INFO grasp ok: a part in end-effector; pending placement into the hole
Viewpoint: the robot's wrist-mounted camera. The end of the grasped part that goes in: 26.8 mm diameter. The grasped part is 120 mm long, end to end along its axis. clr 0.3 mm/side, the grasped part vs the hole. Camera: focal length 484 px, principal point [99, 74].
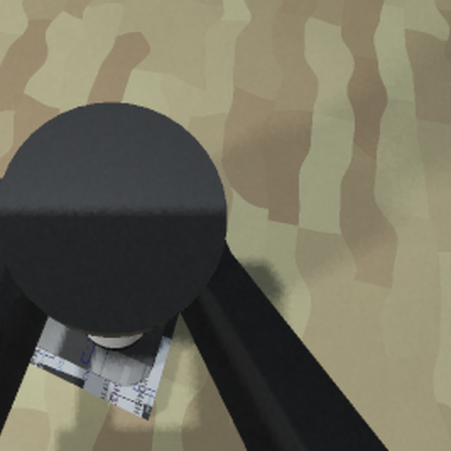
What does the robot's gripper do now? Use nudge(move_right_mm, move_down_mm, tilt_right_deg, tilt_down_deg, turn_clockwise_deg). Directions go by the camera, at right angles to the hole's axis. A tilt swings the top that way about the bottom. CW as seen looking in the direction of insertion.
nudge(0.0, 0.0, 0, 0, 0)
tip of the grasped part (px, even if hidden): [114, 304]
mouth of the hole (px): [114, 310]
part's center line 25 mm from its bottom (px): [113, 294]
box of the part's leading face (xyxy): [79, 267, 148, 343]
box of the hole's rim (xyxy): [78, 272, 149, 350]
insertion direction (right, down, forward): [0.03, 0.52, 0.85]
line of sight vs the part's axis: 6 degrees
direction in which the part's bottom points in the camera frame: [0.03, 0.52, 0.85]
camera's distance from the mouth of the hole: 20.6 cm
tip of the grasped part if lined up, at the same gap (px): [114, 304]
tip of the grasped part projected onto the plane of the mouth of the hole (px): [114, 310]
